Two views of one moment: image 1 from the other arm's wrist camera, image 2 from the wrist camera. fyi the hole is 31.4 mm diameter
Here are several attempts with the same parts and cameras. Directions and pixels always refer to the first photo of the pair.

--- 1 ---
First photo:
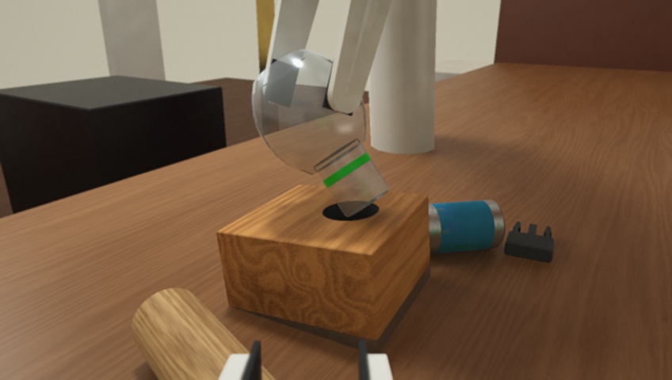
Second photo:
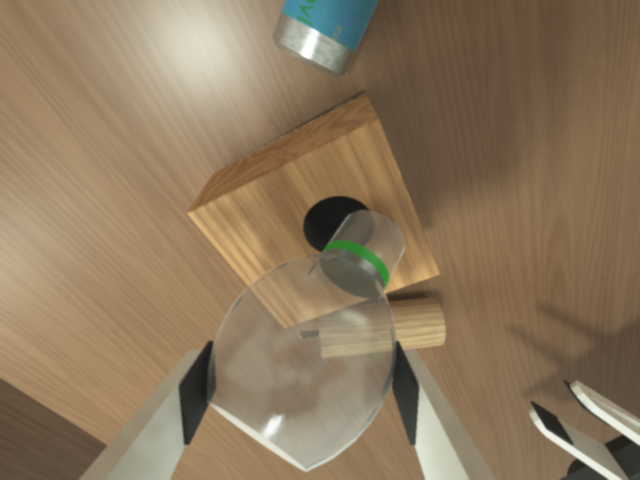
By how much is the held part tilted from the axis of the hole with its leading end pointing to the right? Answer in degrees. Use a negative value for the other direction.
29.1
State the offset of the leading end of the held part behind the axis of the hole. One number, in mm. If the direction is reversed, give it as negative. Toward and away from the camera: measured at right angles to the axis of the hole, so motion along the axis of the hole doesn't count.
-11
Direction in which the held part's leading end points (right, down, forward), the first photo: [0.55, 0.84, 0.00]

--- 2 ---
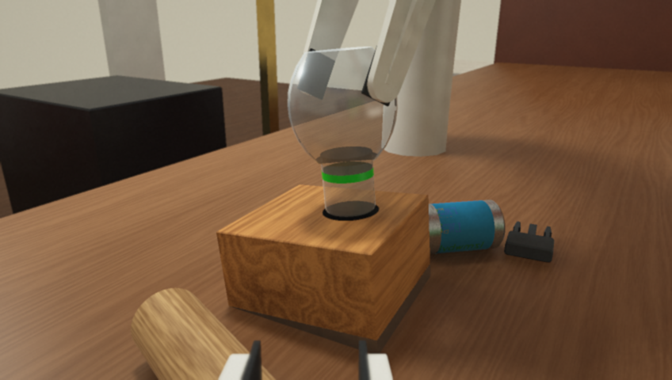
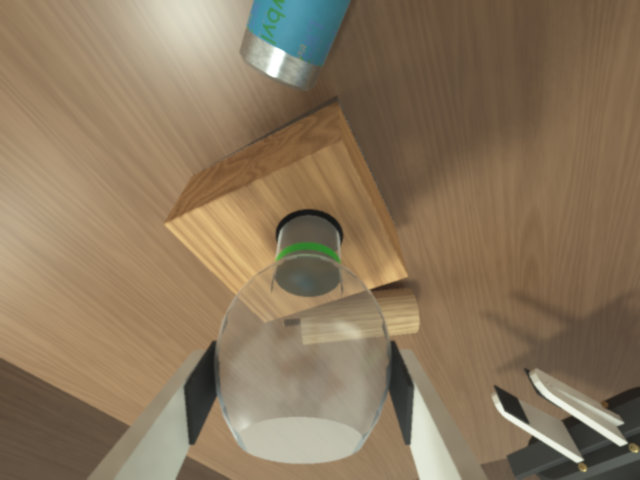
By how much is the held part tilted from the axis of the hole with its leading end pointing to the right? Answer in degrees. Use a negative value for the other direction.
0.0
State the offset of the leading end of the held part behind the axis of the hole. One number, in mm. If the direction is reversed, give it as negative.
0
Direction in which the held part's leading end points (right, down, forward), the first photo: [0.08, 0.95, 0.30]

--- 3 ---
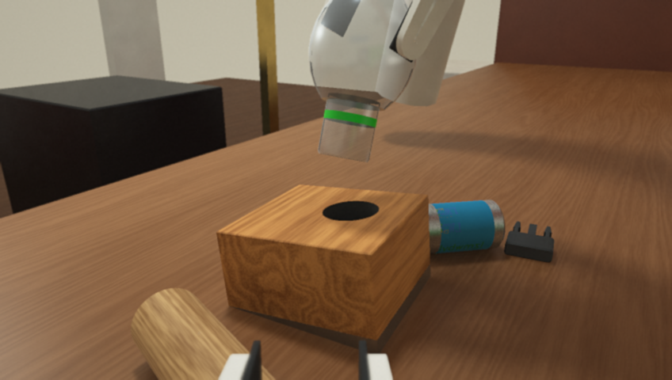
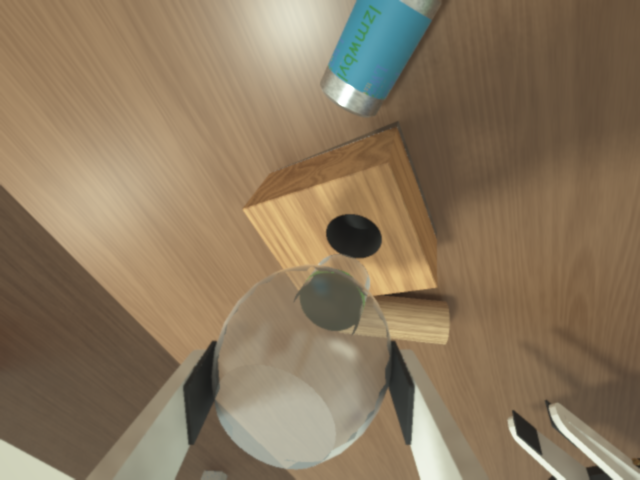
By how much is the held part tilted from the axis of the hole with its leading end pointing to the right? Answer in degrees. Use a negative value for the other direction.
-15.1
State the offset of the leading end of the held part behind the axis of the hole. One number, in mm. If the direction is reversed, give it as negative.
-1
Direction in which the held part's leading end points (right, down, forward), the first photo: [-0.18, 0.98, 0.07]
